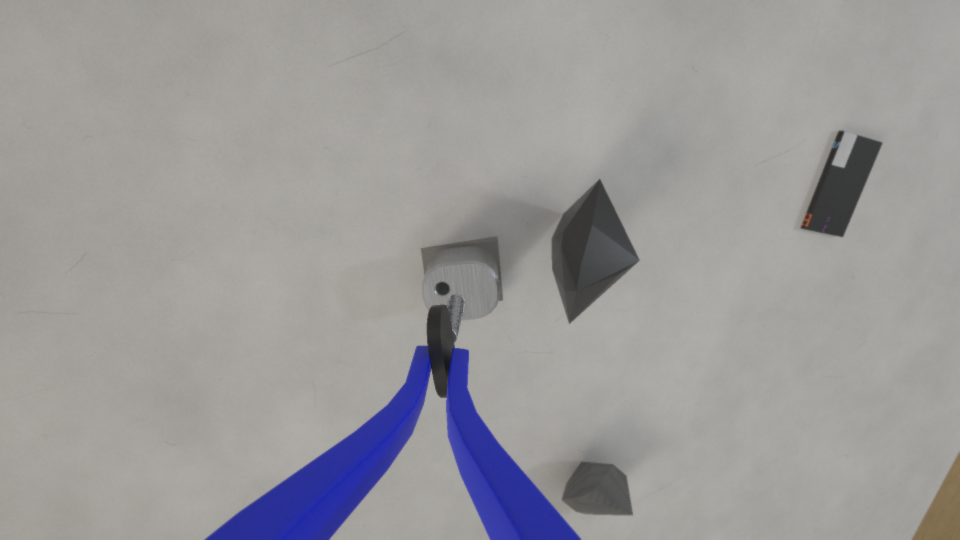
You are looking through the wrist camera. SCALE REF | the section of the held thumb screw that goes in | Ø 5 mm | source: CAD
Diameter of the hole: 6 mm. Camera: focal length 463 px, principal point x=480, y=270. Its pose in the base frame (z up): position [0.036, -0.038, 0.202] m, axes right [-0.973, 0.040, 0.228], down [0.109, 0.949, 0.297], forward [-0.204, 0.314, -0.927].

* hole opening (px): x=442, y=289
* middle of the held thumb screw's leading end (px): x=456, y=301
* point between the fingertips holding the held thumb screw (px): x=442, y=353
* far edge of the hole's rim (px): x=441, y=295
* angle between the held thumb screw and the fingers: 5 deg
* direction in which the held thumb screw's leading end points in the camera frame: [0.06, -0.32, 0.95]
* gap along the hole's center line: 56 mm
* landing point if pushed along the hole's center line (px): x=464, y=246
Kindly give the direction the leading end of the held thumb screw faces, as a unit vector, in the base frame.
[-0.29, 0.00, -0.96]
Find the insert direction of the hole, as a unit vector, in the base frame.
[-0.23, -0.01, -0.97]
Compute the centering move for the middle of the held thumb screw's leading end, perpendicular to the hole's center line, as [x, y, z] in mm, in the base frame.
[9.5, 18.0, -2.5]
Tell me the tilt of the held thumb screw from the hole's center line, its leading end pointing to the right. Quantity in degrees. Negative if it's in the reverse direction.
+3
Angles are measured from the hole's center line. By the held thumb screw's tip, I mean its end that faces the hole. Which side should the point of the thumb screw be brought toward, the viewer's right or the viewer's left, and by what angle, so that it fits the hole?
The viewer's left, 3°
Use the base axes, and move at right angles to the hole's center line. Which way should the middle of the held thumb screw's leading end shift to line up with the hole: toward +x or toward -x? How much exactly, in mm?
+x, 10 mm
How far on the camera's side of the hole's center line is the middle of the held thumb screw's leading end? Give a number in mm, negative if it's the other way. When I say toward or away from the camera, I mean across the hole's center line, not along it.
+20
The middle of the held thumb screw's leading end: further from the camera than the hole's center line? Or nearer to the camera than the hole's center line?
nearer
